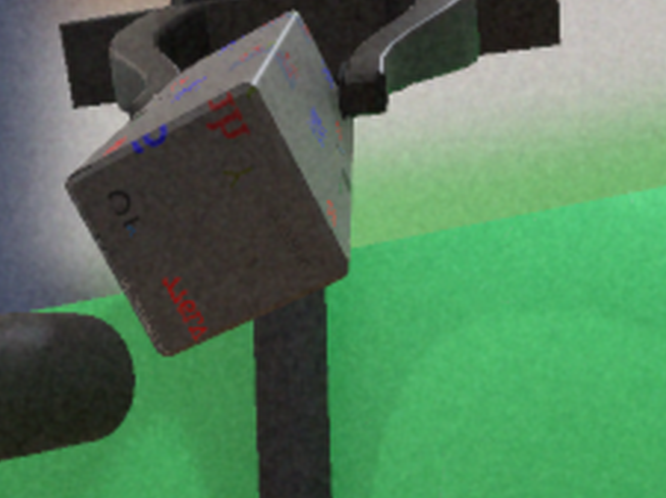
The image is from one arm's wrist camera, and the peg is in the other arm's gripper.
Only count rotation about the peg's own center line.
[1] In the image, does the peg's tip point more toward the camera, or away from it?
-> toward

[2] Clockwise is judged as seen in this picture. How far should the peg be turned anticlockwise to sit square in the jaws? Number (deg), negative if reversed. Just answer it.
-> -21

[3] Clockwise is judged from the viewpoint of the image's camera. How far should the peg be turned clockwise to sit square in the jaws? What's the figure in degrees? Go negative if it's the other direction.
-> 21
